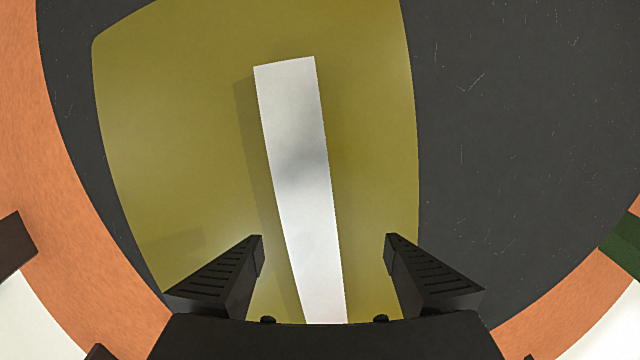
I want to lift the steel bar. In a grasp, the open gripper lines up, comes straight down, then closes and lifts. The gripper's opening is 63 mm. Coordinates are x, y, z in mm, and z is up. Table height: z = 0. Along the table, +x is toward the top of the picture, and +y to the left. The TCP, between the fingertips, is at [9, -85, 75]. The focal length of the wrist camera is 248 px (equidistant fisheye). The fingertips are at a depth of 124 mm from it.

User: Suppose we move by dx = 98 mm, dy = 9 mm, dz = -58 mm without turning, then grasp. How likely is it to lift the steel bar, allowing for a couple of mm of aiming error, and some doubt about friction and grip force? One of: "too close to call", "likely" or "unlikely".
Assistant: unlikely

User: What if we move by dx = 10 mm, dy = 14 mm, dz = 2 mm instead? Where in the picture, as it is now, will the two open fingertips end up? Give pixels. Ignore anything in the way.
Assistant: [234, 231] and [359, 231]

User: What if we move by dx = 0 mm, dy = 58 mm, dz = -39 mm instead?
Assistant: [197, 211] and [282, 213]

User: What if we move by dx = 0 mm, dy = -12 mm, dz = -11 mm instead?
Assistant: [287, 237] and [399, 234]

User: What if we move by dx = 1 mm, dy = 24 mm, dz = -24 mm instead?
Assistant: [234, 222] and [335, 222]

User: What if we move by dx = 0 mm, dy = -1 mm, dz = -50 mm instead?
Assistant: [279, 207] and [368, 206]

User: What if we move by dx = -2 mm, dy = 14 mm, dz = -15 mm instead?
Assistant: [246, 235] and [354, 235]

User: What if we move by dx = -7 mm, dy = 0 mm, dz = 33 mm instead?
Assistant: [250, 299] and [397, 298]

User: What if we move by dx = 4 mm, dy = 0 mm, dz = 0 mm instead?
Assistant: [262, 240] and [384, 239]
